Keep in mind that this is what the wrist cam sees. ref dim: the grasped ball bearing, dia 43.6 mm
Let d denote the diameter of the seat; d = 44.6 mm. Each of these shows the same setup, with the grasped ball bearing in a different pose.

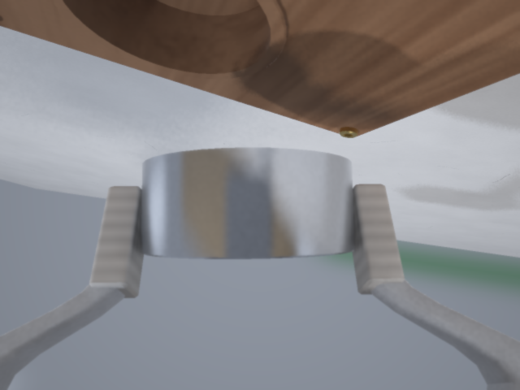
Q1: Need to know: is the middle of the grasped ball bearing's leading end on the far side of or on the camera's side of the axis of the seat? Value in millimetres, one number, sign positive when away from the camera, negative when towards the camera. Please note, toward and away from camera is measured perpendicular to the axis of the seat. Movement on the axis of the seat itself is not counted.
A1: +1.2
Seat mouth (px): [167, 21]
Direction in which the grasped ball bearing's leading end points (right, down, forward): [-0.01, -1.00, 0.08]

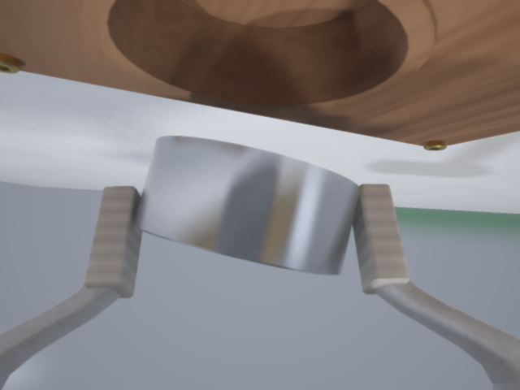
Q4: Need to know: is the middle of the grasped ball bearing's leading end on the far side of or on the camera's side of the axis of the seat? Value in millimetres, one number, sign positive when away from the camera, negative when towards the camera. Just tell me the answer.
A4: +22.8
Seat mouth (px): [257, 59]
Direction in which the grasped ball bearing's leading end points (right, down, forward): [0.23, -0.97, 0.08]

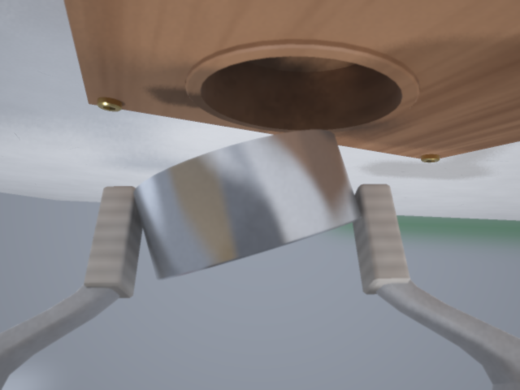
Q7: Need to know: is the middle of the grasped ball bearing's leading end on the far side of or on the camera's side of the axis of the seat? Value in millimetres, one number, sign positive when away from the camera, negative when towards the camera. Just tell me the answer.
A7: -3.3
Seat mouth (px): [298, 102]
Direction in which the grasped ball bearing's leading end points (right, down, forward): [-0.29, -0.95, 0.10]
